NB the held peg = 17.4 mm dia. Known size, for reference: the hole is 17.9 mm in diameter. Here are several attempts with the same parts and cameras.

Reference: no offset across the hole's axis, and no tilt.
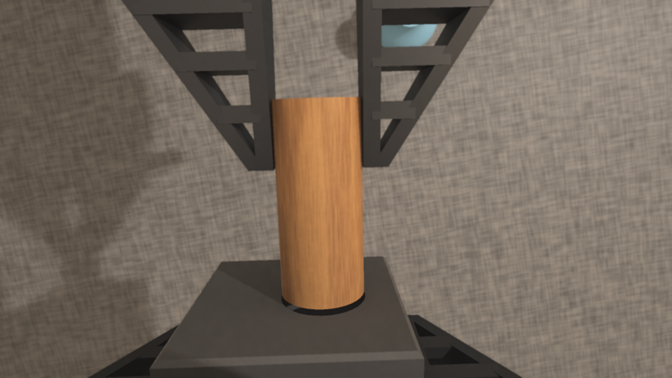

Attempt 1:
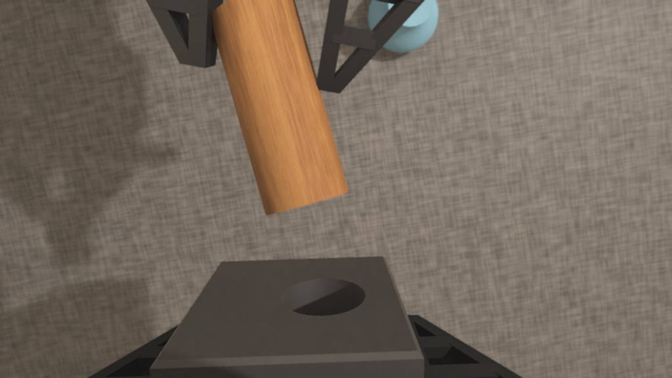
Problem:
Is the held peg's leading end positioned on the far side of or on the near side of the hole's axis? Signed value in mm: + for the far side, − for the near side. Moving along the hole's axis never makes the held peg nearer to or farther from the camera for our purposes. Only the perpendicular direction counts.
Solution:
-0.4
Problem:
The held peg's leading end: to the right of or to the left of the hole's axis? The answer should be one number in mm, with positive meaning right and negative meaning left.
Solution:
-2.6
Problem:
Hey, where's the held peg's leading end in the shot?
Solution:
x=307, y=203
